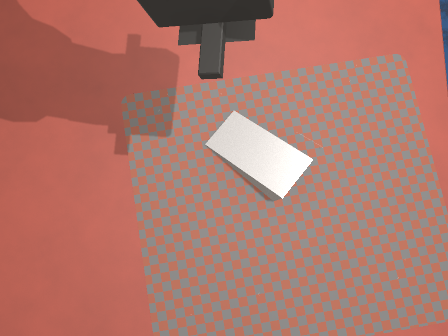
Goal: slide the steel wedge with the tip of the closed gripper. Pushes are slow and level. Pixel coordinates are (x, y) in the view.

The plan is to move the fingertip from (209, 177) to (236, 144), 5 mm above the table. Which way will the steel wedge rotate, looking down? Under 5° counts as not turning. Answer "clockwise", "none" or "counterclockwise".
clockwise
